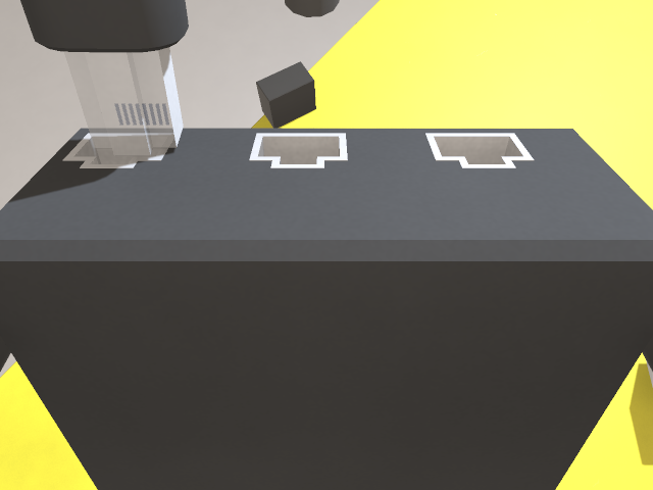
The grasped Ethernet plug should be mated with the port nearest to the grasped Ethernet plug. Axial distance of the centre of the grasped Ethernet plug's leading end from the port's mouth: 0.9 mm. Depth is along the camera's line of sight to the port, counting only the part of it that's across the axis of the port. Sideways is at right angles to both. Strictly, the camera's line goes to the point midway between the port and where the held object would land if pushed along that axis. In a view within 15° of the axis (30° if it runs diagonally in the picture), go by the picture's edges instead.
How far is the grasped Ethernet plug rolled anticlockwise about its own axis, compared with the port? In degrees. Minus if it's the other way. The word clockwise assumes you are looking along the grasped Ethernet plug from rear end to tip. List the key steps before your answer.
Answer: Across its tip, its midline runs from (101, 138) to (180, 138)
Matched to the port, that would run from (102, 136) to (179, 139)
So it's rolled about 5° anticlockwise
Final answer: 5
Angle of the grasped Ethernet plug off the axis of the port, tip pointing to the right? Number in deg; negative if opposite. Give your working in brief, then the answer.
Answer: Tip at (141, 138)
10 mm back along its center line: (125, 72)
If it were straight, that would be at (123, 71)
The difference has a component of 1.1 px to the right
At about 7.69 px/mm, that's 1.1 / 7.69 = 0.1 mm
Its rear end leans asin(0.1 / 10) = 1° that way, so its tip points to the left
Final answer: -1
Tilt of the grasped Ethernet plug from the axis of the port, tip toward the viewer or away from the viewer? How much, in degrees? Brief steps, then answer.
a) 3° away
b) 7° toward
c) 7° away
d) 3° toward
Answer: Tip at (141, 138)
10 mm back along its center line: (125, 72)
If it were straight, that would be at (123, 71)
The difference has a component of 1.4 px toward the viewer
At about 2.28 px/mm, that's 1.4 / 2.28 = 0.6 mm
Its rear end leans asin(0.6 / 10) = 3° that way, so its tip points away from the viewer
Final answer: a
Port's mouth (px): (122, 146)
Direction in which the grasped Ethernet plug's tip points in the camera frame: [-0.04, 0.76, 0.65]
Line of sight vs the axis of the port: 66°
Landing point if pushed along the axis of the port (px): (142, 143)
